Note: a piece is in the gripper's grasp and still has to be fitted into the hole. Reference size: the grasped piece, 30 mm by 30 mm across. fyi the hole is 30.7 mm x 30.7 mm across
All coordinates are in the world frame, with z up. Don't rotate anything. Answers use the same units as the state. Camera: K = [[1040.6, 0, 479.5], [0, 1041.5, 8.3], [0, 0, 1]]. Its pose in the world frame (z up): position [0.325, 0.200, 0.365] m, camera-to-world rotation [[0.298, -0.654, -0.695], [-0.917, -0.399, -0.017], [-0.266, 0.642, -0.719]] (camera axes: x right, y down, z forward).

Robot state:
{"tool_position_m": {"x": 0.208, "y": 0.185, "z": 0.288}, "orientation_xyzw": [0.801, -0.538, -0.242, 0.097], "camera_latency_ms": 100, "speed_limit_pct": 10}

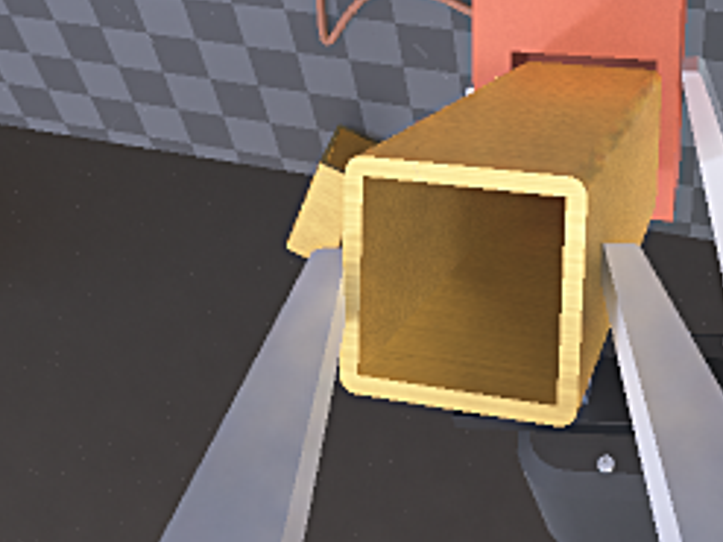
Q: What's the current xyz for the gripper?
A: {"x": 0.208, "y": 0.185, "z": 0.288}
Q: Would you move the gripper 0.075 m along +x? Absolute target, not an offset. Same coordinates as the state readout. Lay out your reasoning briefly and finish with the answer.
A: Now at {"x": 0.208, "y": 0.185, "z": 0.288}
Move by {"x": 0.075, "y": 0.000, "z": 0.000}
x: 0.208 + 0.075 = 0.283
y: 0.185 + 0.000 = 0.185
z: 0.288 + 0.000 = 0.288
Final answer: {"x": 0.283, "y": 0.185, "z": 0.288}
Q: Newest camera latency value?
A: 100 ms
